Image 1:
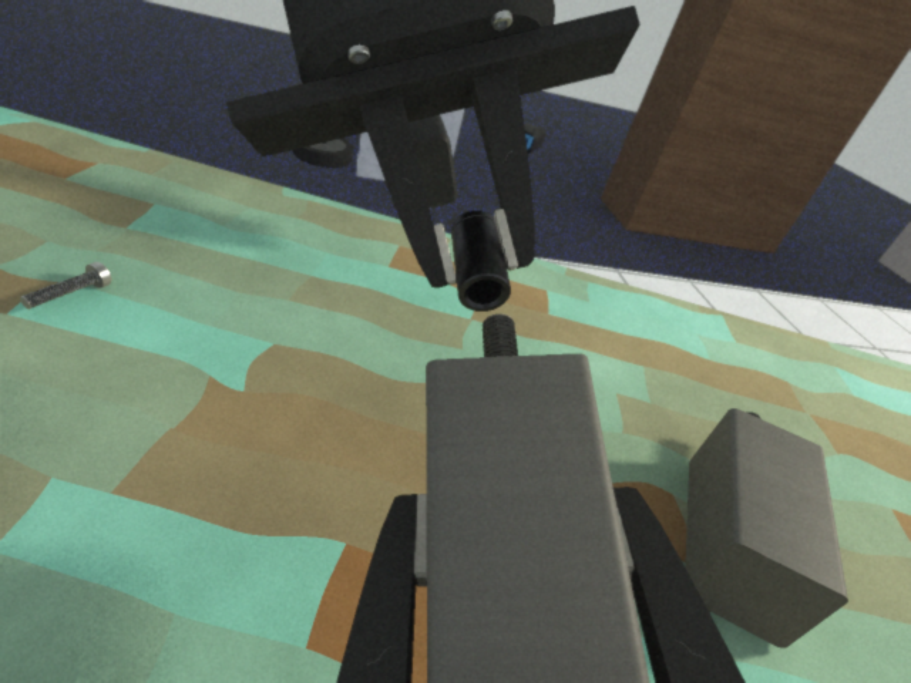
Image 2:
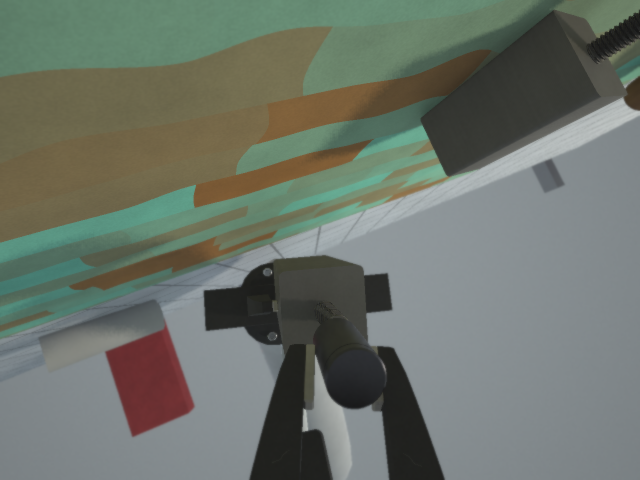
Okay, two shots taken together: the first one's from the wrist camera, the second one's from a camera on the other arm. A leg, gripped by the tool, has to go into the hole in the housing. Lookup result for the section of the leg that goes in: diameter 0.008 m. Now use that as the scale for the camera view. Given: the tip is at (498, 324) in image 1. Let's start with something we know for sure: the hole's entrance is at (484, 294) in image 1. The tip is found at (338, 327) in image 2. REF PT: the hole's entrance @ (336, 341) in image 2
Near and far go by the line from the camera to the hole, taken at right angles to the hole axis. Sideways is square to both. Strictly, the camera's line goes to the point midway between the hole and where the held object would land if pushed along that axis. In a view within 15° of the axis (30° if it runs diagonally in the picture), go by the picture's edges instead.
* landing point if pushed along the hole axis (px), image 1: (493, 296)
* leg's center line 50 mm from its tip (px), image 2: (312, 296)
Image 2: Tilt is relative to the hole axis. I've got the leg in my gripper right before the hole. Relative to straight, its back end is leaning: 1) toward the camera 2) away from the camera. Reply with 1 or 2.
1
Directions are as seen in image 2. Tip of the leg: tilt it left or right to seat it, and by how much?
Left by 2.8°
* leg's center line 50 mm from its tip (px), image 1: (517, 535)
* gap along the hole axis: 9.2 mm
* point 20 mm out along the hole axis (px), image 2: (326, 322)
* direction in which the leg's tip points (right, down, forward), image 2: [0.17, 0.03, -0.99]
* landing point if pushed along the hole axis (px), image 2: (343, 336)
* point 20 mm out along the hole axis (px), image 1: (494, 357)
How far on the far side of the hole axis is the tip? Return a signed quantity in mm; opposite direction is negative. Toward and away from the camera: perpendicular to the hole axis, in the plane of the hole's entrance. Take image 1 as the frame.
1.3
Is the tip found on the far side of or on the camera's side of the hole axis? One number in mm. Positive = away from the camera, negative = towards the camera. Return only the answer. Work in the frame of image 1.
1.3
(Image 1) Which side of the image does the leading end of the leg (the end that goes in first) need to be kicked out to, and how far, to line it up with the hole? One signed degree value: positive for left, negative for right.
3.4°
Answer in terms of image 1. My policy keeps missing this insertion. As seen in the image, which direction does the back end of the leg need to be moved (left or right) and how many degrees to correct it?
Right, 3.4 degrees
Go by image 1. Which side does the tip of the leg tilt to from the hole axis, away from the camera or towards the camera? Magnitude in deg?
0.0°
